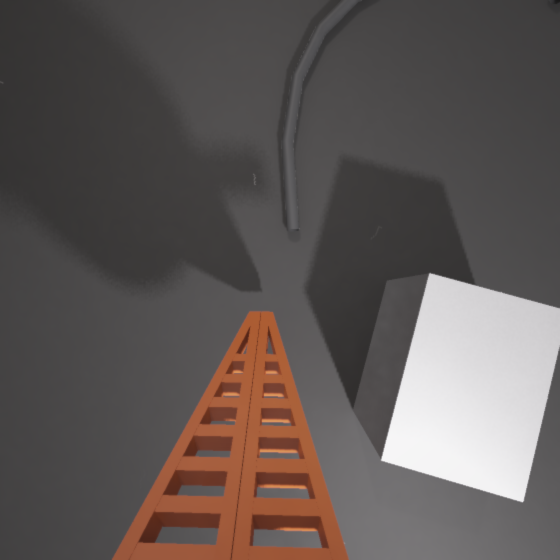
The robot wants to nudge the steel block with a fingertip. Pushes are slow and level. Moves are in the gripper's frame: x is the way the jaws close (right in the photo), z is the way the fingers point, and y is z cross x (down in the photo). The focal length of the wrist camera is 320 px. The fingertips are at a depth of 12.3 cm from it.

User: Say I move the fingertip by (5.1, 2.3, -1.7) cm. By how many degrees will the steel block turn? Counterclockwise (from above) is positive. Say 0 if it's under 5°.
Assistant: 38
